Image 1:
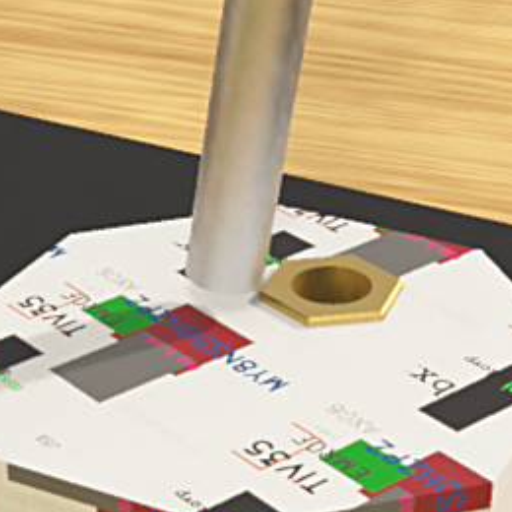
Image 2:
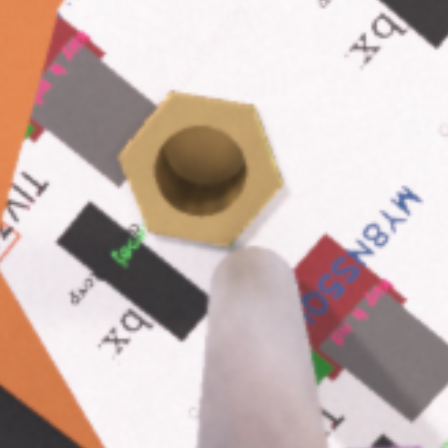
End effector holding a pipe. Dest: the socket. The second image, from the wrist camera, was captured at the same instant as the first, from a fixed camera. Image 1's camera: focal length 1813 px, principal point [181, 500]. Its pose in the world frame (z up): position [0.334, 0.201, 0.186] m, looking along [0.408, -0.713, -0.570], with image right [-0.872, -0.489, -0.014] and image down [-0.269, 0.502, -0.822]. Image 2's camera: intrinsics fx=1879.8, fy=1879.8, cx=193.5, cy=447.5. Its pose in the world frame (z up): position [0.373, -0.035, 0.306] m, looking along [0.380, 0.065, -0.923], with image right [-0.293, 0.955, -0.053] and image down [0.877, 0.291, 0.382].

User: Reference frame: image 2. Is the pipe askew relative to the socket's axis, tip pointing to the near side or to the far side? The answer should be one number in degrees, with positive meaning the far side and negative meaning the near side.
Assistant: 8.6

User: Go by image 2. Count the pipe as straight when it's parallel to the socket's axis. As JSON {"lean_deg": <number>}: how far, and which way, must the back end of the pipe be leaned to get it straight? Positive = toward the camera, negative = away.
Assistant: {"lean_deg": -8.6}

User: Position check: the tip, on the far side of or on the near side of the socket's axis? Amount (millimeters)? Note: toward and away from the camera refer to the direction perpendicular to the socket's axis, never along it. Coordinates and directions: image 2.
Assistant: 14.5 mm to the far side

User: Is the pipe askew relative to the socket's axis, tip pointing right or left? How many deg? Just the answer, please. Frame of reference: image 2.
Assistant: 0.7° left

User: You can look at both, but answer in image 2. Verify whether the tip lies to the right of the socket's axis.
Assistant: yes

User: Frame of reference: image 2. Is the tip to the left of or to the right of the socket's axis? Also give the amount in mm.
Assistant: 9.4 mm right
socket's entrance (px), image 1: [331, 285]
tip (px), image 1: [224, 273]
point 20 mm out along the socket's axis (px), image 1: [335, 166]
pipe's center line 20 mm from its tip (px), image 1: [243, 156]
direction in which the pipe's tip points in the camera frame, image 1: [-0.12, 0.78, 0.61]
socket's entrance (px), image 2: [200, 171]
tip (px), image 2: [253, 289]
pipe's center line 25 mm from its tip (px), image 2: [255, 321]
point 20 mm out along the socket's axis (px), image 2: [192, 209]
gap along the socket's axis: 4.3 mm
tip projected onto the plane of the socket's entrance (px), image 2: [254, 280]
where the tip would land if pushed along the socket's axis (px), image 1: [224, 299]

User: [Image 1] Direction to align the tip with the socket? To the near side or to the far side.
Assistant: far side

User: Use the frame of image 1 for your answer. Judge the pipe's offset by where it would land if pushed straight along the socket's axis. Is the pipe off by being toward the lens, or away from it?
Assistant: Toward the lens, 5.0 mm.
